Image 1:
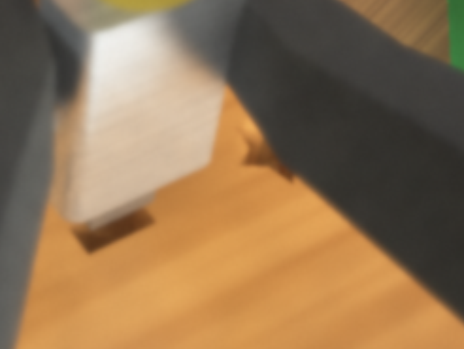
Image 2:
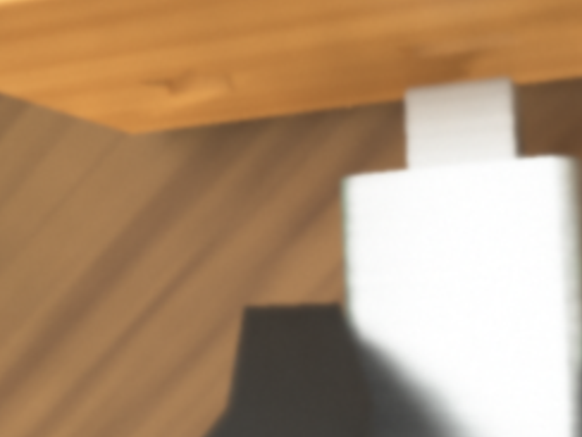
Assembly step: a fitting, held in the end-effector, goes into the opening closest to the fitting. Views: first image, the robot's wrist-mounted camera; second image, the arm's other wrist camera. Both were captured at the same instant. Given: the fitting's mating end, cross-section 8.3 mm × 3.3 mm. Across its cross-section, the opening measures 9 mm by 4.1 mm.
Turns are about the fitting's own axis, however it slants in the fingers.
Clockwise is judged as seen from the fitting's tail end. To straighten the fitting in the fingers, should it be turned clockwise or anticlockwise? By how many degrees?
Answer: clockwise, 26°
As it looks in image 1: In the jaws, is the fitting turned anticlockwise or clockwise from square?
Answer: anticlockwise
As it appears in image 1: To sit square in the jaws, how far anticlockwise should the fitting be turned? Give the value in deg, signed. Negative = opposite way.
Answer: -26
